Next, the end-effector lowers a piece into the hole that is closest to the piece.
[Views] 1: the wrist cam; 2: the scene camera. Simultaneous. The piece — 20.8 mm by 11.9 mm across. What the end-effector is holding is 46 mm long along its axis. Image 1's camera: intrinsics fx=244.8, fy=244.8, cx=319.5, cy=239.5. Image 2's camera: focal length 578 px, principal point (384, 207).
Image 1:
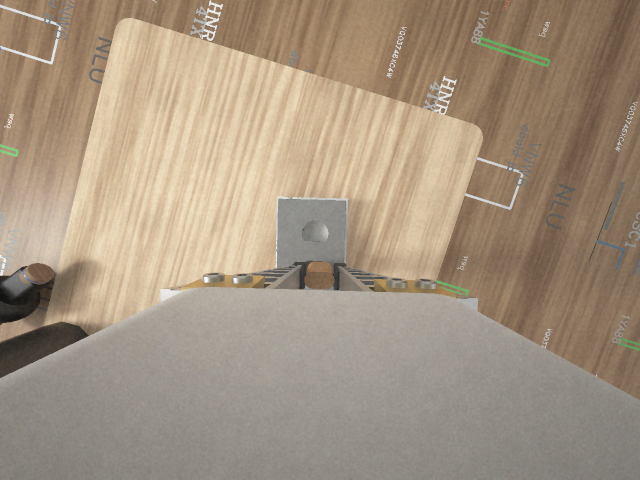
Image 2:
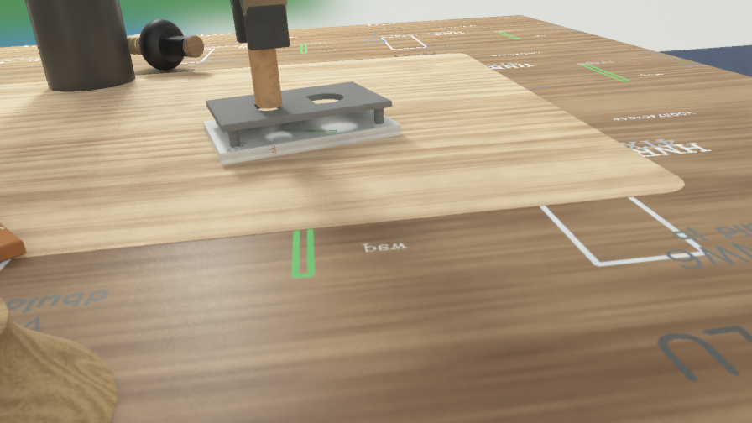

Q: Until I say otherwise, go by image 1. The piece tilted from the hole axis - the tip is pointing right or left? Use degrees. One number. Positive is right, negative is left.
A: 0
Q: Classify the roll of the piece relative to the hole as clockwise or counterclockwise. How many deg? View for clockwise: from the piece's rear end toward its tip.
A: 0°
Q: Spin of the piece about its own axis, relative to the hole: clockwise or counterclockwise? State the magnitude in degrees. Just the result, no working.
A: 0°
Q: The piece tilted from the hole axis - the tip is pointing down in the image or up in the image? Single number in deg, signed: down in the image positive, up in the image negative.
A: 0
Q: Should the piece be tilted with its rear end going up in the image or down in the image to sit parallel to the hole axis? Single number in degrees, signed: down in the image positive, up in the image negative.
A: 0
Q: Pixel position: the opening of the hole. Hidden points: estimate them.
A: (314, 267)
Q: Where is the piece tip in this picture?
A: (319, 268)
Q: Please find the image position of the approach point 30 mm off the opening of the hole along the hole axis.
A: (313, 274)
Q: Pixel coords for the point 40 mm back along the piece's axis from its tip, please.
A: (319, 278)
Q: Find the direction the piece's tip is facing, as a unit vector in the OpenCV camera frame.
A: [0.00, -0.06, 1.00]
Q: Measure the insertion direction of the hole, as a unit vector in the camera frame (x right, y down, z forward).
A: [0.00, -0.06, 1.00]
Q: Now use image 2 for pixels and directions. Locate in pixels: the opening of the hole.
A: (267, 105)
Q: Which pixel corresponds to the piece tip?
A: (268, 104)
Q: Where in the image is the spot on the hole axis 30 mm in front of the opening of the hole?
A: (260, 47)
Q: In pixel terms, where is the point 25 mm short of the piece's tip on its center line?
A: (262, 54)
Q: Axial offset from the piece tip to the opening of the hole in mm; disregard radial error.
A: 2.0 mm
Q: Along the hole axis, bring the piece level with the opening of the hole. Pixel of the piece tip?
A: (269, 107)
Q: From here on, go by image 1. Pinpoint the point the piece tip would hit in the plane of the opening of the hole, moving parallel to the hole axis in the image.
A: (319, 268)
